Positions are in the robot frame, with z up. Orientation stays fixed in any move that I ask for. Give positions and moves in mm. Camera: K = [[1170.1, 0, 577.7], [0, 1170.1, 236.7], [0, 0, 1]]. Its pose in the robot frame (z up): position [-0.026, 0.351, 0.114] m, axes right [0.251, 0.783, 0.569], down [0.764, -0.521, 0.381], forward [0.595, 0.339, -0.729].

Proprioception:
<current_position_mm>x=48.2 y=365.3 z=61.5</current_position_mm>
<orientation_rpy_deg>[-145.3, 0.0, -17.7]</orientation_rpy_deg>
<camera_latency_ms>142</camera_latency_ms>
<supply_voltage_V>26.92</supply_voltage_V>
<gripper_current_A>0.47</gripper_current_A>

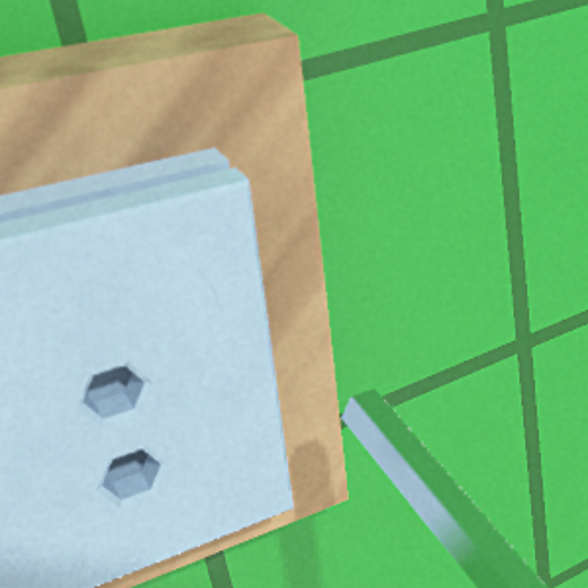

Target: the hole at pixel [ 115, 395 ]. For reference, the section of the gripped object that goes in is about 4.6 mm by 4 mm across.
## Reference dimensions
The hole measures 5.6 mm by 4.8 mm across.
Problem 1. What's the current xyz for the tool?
x=48.2 y=365.3 z=61.5
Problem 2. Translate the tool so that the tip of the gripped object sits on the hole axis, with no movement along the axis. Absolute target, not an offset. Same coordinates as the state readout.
x=38.5 y=347.8 z=61.5
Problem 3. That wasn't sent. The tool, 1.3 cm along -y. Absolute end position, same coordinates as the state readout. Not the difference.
x=48.2 y=352.3 z=61.5
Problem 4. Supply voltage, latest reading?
26.92 V
